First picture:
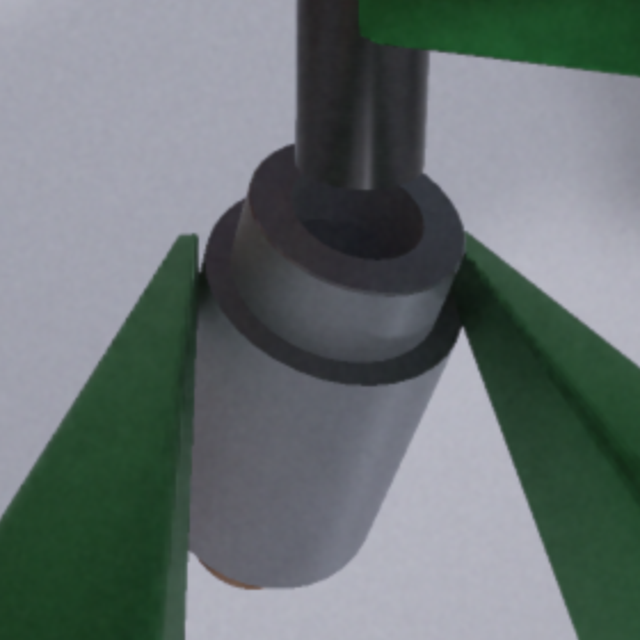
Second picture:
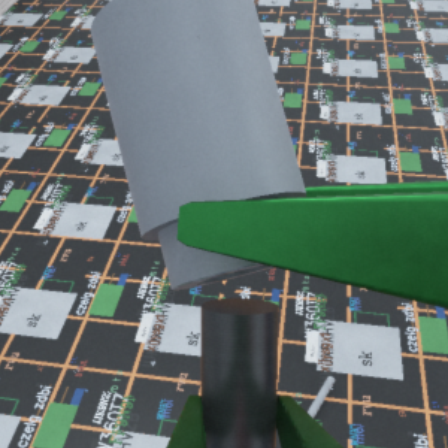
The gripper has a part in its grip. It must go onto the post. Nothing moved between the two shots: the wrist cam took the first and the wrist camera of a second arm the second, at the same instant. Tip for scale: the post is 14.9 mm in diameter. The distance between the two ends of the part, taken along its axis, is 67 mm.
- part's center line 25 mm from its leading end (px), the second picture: [205, 149]
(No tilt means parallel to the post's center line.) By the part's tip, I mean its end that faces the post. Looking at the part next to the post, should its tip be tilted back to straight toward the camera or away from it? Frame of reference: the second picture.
Its tip should be tilted back away from the camera.
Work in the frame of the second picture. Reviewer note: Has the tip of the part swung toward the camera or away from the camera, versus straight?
The tip has swung 13° toward the camera.
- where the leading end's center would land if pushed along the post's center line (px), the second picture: [237, 306]
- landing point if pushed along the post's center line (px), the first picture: [359, 160]
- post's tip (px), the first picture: [359, 161]
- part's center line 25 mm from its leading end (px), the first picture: [309, 349]
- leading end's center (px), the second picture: [238, 273]
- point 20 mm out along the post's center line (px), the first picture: [355, 313]
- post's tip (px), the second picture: [239, 306]
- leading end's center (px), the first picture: [357, 209]
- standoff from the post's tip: 6 mm
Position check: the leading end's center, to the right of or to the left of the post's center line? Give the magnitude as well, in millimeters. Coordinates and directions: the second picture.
0 mm
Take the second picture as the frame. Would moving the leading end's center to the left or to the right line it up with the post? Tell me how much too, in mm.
0 mm
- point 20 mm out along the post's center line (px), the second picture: [241, 202]
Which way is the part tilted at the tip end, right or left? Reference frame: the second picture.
Right
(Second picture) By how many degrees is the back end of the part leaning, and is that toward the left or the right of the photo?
15°, toward the left.
